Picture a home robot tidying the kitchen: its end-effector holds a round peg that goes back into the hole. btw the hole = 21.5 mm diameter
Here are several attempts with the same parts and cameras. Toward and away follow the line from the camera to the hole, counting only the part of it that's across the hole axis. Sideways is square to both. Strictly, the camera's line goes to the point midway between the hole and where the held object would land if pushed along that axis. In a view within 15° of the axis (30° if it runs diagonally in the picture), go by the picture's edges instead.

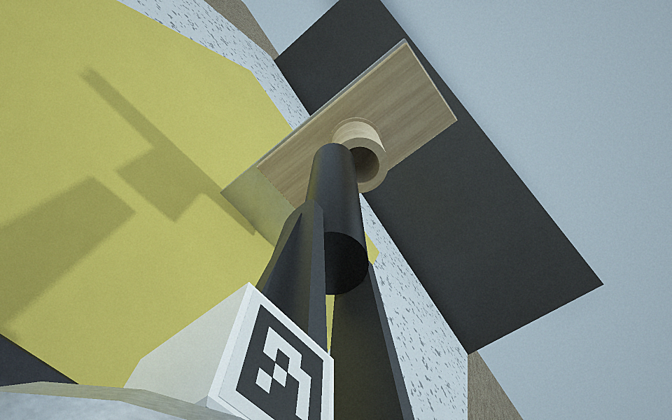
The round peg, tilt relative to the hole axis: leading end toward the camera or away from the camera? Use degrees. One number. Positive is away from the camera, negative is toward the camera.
0
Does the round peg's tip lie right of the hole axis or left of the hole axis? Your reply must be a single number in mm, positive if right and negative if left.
-13.1
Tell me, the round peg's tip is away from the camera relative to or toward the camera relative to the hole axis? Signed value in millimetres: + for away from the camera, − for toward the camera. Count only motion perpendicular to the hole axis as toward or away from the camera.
-7.6

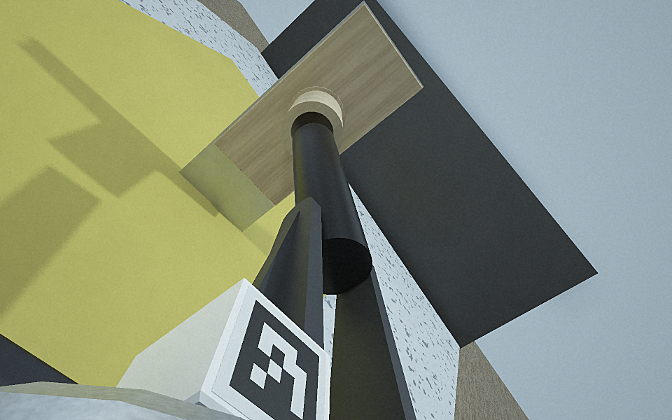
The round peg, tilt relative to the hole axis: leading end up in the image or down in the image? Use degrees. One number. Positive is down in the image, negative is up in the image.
-7
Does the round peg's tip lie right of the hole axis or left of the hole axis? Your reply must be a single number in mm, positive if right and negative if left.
1.2
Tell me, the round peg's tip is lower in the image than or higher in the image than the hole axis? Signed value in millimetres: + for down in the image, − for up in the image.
2.6

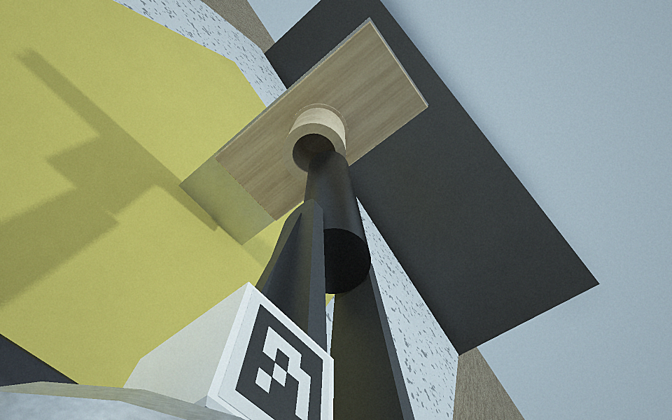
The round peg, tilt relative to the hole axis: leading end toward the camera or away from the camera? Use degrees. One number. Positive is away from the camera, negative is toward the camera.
4
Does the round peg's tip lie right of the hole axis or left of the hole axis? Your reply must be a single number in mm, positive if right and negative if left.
8.3
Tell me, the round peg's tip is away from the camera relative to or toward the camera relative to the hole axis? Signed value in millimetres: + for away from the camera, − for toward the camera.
6.6

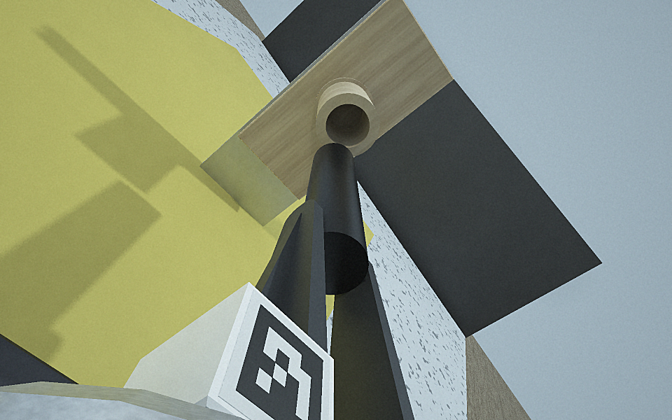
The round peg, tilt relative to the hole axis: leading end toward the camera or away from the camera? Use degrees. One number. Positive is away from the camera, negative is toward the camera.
2
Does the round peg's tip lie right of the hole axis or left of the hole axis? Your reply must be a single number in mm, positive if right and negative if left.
-8.8
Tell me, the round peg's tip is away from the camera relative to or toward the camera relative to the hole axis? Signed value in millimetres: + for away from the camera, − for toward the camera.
16.0

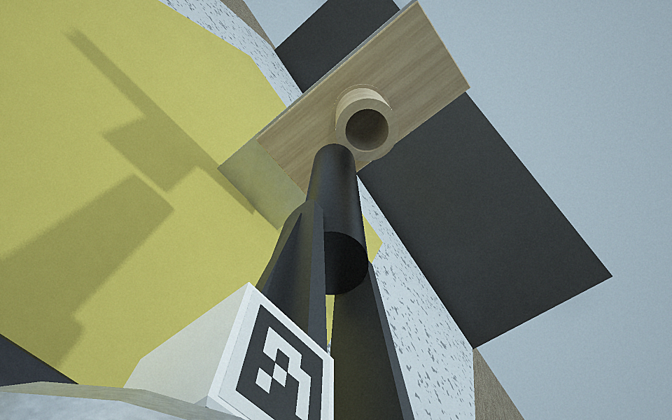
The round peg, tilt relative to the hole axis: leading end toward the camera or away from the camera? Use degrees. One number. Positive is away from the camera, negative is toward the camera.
0
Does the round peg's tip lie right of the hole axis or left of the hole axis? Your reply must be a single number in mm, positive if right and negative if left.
-18.2
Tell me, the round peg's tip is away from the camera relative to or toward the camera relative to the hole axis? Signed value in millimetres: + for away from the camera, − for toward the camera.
12.1

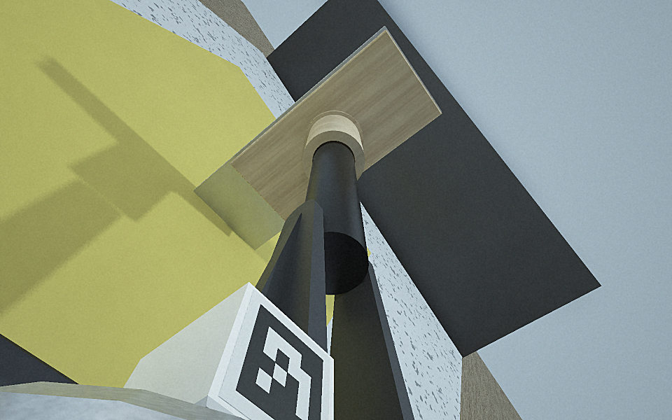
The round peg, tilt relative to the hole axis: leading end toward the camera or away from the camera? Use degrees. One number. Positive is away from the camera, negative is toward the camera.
0
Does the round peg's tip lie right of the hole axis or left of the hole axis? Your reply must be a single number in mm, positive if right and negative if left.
0.0
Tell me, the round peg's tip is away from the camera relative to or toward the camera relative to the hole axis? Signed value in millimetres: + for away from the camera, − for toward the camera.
0.0

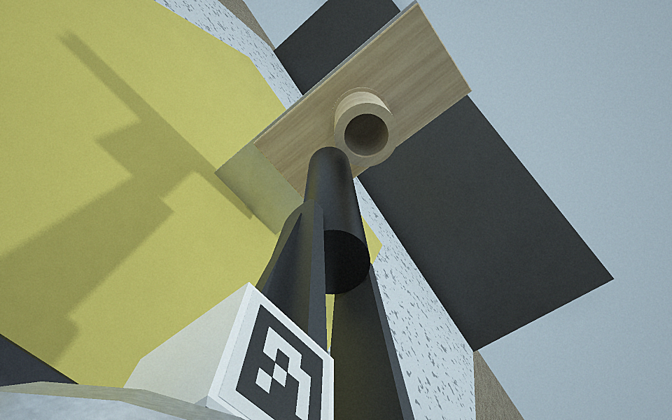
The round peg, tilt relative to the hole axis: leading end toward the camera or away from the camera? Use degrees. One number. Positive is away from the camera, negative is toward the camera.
1
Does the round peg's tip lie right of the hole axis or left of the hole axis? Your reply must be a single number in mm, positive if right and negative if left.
-19.5
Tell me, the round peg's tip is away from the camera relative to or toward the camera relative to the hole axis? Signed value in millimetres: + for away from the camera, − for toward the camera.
12.7

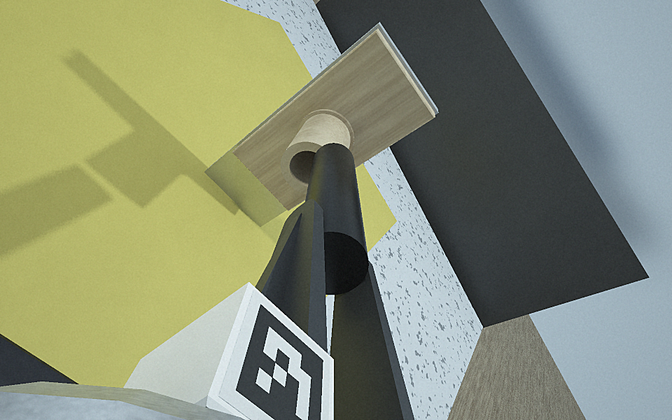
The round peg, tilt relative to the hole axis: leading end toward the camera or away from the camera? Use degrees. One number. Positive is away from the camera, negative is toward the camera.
13
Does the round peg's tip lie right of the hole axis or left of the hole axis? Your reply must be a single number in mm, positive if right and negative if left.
9.8
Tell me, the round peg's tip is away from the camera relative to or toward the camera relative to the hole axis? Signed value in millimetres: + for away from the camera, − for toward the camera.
-12.7
